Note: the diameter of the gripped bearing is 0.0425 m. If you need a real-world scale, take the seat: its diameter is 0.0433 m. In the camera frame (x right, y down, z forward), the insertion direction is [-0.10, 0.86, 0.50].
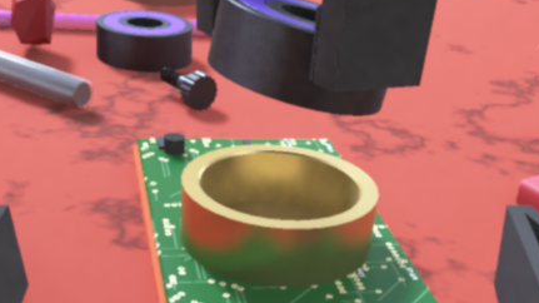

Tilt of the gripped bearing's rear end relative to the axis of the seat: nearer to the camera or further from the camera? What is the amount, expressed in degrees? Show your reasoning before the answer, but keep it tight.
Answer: If it were straight, the gripped bearing would be seen about 72° from end-on
It's seen about 77° from end-on
Its rear end leans 77 - 72 = 5° further from the camera, so its lower end points nearer to the camera
So: 5° further
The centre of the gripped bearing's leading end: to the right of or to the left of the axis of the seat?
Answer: Right
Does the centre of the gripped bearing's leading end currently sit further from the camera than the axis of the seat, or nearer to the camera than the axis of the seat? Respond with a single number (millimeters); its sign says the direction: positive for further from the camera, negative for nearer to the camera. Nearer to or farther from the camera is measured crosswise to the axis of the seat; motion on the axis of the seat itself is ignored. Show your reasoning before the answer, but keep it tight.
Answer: Lower end at (295, 81), seat at (280, 182)
Gap along the axis ≈ 32.4 mm
Pushed straight in, it lands at (283, 205)
Its miss has a component of 22.4 px nearer to the camera
Scale that way ≈ 1.63 px/mm
Offset = 22.4 / 1.63 = 13.7 mm
So: -13.7
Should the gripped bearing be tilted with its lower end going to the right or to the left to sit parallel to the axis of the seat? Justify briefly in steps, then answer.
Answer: Lower end at (295, 81)
10 mm back along its center line: (306, 40)
If it were straight, that would be at (299, 39)
The difference has a component of 7.5 px to the right
At about 4.34 px/mm, that's 7.5 / 4.34 = 1.7 mm
Its rear end leans asin(1.7 / 10) = 10° that way, so its lower end points to the left
So: Right
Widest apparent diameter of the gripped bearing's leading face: 181 px
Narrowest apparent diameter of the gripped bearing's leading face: 43 px
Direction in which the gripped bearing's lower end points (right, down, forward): [-0.27, 0.86, 0.42]
